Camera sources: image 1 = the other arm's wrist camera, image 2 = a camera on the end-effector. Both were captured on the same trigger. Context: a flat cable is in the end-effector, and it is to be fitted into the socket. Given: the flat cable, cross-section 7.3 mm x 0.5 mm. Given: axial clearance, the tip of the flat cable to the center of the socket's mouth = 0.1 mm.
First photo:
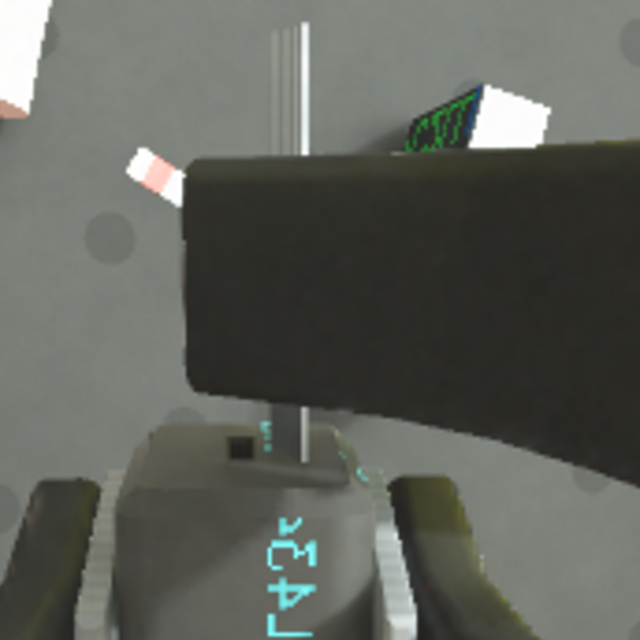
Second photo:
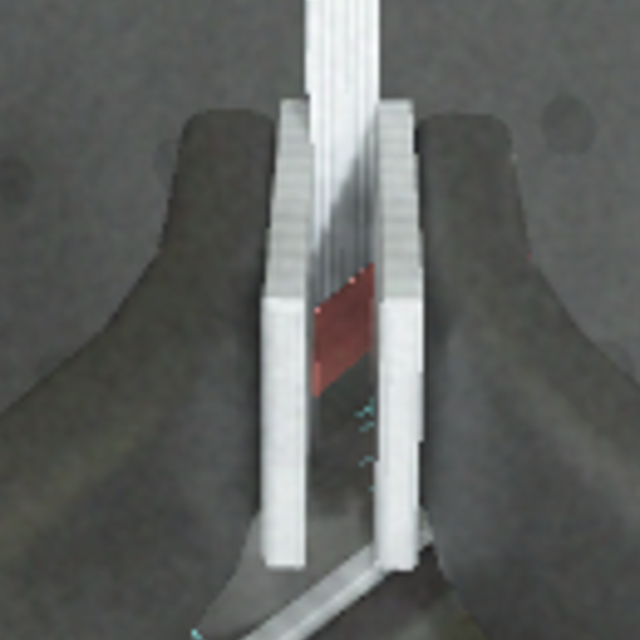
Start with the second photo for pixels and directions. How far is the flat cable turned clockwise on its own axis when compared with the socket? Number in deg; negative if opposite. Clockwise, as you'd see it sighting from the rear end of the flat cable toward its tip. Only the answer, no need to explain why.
-17
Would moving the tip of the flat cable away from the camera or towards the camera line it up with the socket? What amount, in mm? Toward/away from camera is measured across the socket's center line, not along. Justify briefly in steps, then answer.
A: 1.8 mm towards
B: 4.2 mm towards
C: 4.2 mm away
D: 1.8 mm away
The second photo: tip at [343, 422], socket at [336, 388]
The first photo: tip at [287, 452], socket at [241, 448]
Let g be the gap along the axis, d the offset away from the second photo's camera, and s the offset to the right in the second photo
s ≈ 0.4 mm
In the second photo it looks -2.1 mm out along the axis: 0.85 g + 0.53 d = -2.1
In the first photo it looks 3.4 mm across the axis (right is positive): -0.74 d + 0.67 s = 3.4
Solving: g = 0.2 mm, d = -4.2 mm
Answer: C
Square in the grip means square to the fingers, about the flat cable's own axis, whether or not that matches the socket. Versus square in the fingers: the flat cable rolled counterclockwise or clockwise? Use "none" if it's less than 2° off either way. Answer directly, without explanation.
Clockwise
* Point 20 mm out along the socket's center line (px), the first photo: [238, 173]
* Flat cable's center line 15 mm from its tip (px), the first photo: [287, 244]
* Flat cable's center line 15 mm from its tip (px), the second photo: [344, 208]
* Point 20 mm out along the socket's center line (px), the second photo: [337, 105]
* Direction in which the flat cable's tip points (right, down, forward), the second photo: [0.01, 0.88, 0.47]
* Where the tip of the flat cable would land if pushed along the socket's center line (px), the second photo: [343, 424]
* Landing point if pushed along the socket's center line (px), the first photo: [287, 454]
